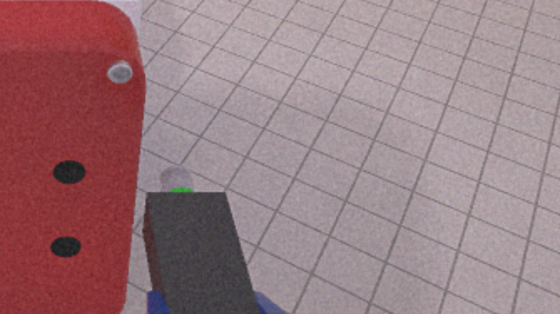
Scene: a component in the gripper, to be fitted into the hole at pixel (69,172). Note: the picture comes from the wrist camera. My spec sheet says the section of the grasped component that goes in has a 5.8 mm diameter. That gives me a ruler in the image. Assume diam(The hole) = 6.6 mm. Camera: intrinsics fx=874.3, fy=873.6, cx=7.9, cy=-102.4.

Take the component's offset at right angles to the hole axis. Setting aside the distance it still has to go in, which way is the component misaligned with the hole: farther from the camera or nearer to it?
Nearer
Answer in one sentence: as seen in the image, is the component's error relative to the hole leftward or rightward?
Its error is rightward.
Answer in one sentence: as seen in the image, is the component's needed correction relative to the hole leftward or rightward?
Its needed correction is leftward.
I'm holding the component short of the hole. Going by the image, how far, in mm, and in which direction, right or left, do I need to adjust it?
20.0 mm, left
